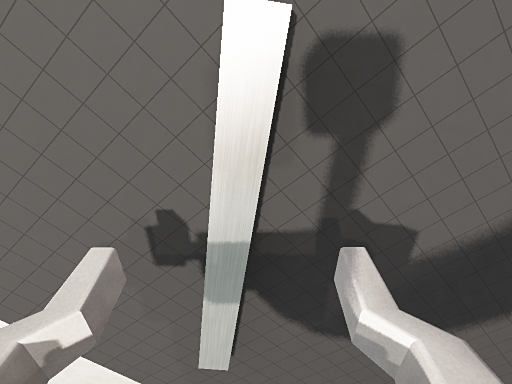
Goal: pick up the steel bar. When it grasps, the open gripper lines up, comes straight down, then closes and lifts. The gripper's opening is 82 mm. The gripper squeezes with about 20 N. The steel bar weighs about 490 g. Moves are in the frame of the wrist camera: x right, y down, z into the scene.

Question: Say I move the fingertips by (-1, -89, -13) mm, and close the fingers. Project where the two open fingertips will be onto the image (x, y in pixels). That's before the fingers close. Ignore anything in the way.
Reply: (100, 10) and (345, 9)

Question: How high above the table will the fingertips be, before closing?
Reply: 6 mm

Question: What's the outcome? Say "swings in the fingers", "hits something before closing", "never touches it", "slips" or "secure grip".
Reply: swings in the fingers
